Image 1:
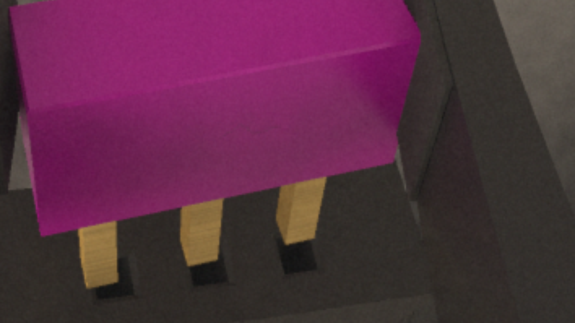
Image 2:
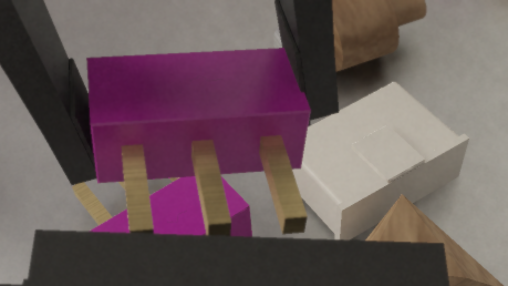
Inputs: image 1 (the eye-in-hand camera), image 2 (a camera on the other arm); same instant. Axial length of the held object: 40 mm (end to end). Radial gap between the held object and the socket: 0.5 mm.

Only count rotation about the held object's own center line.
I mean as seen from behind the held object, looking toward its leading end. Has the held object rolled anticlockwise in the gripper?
Yes
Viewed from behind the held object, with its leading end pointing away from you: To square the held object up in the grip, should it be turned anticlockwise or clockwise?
Clockwise
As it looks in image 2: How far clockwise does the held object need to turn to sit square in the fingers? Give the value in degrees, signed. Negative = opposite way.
-15
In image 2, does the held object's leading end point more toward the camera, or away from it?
Toward
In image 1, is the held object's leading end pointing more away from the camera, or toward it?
Away
